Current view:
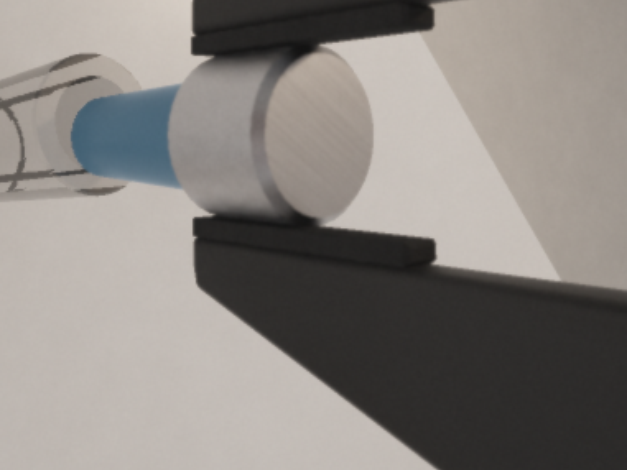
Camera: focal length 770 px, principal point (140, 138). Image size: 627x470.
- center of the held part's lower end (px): (104, 137)
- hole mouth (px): (97, 123)
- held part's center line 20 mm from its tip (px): (195, 136)
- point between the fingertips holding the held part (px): (205, 136)
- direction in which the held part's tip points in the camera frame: [-0.60, 0.00, 0.80]
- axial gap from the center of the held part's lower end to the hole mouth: 2.4 mm
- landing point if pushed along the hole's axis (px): (95, 138)
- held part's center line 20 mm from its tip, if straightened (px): (195, 121)
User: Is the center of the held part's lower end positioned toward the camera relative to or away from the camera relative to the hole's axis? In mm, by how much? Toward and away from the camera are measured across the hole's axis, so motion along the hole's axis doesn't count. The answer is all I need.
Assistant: toward, 0.7 mm
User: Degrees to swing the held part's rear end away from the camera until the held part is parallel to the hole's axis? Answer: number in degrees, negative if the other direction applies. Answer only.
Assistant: +1.0
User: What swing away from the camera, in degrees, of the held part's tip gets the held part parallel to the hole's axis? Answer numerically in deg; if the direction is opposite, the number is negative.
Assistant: -1.0
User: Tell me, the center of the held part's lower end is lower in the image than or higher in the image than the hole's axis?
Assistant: lower
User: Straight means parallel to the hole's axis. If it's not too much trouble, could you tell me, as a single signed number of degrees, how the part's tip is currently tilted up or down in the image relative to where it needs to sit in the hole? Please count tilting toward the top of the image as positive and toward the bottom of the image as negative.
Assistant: +5.2°
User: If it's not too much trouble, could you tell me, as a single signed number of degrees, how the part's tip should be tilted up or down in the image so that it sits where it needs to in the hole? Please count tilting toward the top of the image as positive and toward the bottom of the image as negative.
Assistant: -5.2°
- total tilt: 5.3°
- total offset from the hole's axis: 2.3 mm
